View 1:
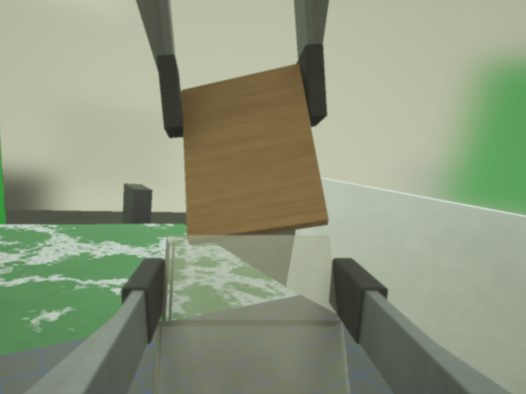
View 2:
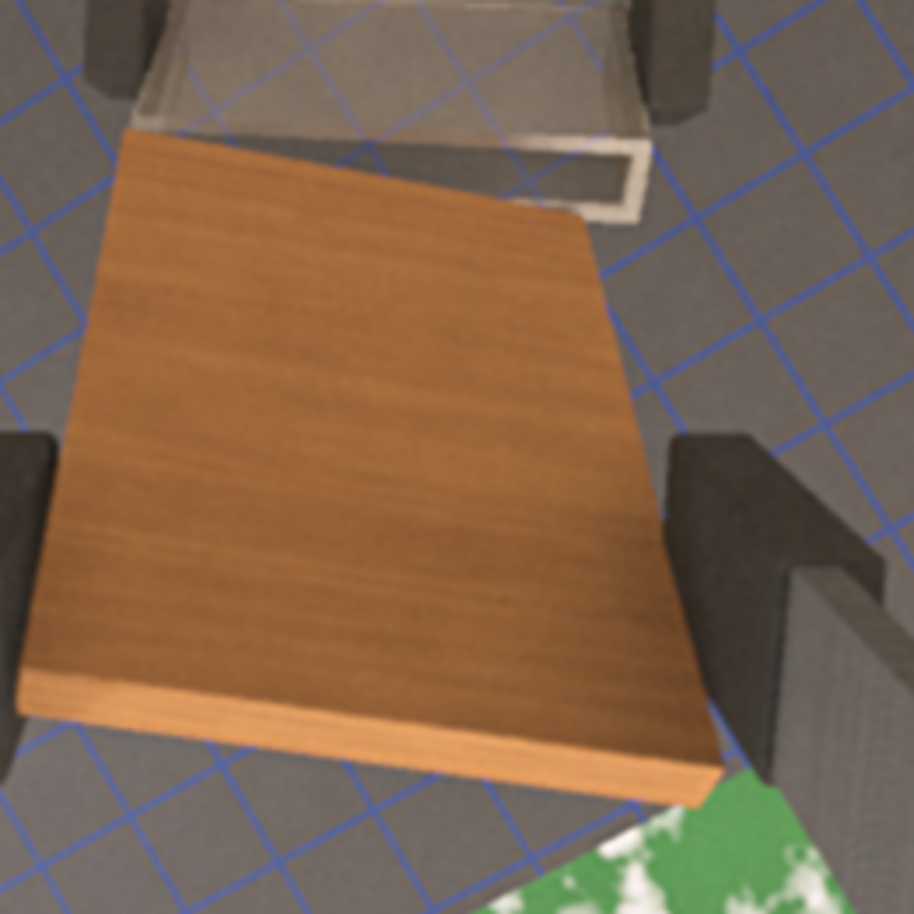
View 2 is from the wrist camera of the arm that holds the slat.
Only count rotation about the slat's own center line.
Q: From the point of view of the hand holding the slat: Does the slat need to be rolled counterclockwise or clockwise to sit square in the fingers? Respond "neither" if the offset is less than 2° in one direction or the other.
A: Counterclockwise
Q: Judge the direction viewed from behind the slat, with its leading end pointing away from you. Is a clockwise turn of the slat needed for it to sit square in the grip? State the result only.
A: No
